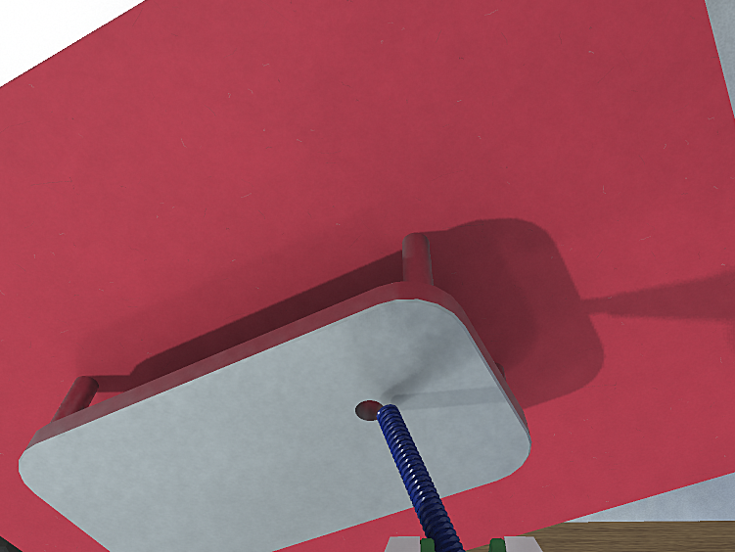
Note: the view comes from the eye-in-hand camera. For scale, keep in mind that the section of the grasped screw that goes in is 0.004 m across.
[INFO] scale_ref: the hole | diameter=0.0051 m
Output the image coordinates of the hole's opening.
[370, 410]
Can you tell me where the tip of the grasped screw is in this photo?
[387, 412]
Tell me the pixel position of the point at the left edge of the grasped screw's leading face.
[376, 415]
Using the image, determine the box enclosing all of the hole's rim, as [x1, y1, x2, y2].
[355, 400, 384, 420]
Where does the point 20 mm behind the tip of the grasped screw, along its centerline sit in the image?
[432, 514]
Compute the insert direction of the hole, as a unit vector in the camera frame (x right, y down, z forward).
[0.00, -0.50, 0.87]
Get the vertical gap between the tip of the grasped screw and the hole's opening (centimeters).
0.2 cm
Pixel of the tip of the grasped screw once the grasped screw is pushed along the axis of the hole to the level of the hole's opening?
[387, 403]
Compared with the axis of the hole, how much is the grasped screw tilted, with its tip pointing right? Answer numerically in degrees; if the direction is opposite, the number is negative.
-18.0
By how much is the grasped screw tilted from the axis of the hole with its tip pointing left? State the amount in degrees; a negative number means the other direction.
18.0
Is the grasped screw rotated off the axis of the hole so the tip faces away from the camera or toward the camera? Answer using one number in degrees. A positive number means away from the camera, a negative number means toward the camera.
6.1
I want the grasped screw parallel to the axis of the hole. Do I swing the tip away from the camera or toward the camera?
toward
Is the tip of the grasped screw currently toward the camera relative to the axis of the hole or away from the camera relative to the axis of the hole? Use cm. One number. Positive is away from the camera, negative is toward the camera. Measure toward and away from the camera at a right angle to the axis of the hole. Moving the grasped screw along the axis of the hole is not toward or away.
-0.2
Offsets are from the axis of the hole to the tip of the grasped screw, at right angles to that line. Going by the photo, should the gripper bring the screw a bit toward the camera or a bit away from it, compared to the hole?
A bit away from the camera, 2 mm.
